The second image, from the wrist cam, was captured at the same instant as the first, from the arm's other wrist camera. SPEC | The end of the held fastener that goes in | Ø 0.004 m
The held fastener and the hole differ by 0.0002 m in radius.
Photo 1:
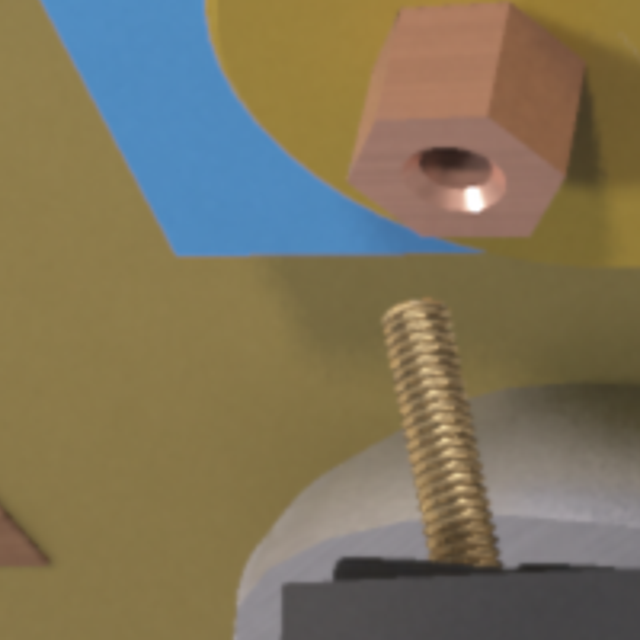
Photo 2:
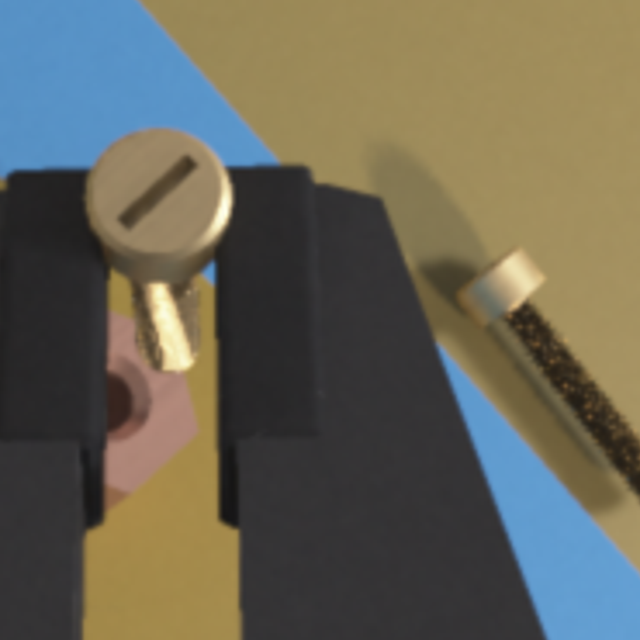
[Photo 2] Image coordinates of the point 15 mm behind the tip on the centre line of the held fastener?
(162,261)
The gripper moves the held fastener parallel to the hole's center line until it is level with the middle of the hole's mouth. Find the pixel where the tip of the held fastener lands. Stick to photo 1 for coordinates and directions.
(443,179)
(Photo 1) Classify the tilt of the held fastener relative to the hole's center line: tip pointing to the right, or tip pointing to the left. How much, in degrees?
21° left
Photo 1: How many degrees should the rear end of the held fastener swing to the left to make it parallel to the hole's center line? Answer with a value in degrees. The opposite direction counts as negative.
21
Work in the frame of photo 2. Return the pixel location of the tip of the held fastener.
(168,343)
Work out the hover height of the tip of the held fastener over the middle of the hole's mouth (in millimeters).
9.8
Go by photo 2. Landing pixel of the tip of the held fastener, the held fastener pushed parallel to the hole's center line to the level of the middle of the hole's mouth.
(113,390)
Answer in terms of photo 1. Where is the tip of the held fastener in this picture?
(415,313)
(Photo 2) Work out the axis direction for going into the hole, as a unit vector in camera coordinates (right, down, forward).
[-0.36, 0.32, 0.88]
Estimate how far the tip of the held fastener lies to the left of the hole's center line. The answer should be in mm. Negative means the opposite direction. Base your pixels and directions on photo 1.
0.6
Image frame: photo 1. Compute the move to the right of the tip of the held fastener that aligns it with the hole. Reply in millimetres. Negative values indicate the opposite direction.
0.6
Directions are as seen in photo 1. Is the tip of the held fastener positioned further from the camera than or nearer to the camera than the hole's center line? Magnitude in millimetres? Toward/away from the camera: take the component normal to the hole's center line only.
0.2 mm further
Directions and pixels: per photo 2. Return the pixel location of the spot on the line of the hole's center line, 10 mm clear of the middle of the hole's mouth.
(162,348)
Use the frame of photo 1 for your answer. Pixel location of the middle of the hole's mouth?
(453,179)
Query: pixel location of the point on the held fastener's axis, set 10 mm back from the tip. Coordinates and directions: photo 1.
(448,475)
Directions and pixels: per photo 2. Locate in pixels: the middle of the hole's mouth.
(107,395)
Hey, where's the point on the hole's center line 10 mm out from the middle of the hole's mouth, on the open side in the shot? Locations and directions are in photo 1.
(425,316)
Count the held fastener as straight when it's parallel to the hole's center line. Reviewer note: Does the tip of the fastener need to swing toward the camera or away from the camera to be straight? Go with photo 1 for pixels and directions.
The tip needs to swing 8° away from the camera.
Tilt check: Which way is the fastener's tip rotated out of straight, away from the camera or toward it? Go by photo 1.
The tip is rotated 8° toward the camera.
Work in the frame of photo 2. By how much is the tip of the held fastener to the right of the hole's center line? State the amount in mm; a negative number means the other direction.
0.5
